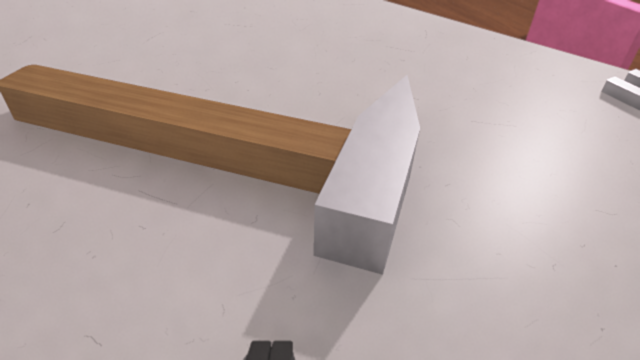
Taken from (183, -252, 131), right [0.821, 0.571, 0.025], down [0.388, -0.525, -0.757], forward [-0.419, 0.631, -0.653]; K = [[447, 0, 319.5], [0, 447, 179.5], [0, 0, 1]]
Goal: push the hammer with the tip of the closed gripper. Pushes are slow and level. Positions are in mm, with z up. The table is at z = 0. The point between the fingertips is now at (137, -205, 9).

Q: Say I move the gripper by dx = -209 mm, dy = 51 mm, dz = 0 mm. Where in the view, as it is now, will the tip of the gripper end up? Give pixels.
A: (37, 75)

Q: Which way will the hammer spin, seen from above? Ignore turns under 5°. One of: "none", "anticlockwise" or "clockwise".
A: clockwise
